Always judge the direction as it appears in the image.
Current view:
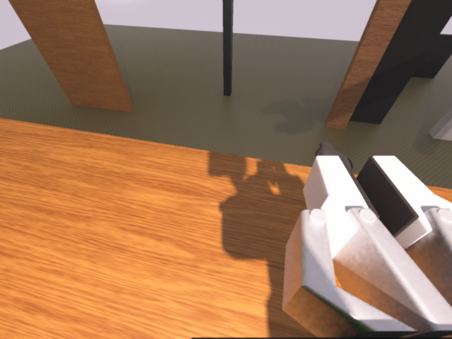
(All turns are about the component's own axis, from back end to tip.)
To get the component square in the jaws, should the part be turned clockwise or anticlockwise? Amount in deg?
25 deg anticlockwise
